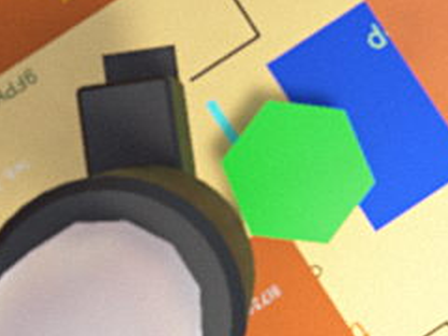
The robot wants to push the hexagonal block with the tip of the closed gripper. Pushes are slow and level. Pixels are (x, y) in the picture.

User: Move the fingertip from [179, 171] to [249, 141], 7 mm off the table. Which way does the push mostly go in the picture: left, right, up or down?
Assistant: right

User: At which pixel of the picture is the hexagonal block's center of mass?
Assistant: [297, 171]

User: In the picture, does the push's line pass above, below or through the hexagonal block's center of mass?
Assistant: Above it

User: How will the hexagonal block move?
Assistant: It slides, and turns clockwise by about 20° (seen from above).
